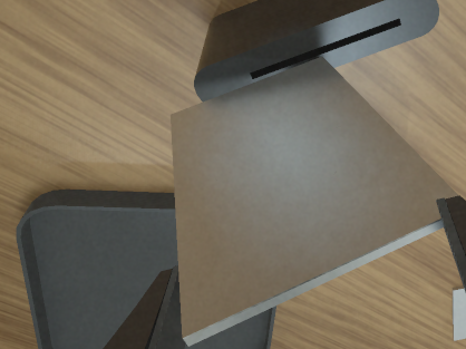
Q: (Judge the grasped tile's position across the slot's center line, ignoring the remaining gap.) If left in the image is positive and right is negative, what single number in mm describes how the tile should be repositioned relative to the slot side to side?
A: -30 mm
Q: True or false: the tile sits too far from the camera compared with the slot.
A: True
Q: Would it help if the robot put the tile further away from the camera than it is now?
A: No
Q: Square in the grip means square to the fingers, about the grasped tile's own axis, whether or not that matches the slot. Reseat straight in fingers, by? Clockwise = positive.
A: -4°
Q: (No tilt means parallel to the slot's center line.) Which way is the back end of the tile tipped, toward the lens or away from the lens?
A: Toward the lens
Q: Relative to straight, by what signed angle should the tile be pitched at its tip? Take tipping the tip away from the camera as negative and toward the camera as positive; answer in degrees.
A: +3°
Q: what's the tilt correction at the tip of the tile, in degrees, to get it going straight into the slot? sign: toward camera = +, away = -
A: +3°
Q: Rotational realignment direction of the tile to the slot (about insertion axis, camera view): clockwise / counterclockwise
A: counterclockwise
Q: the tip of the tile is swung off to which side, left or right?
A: left
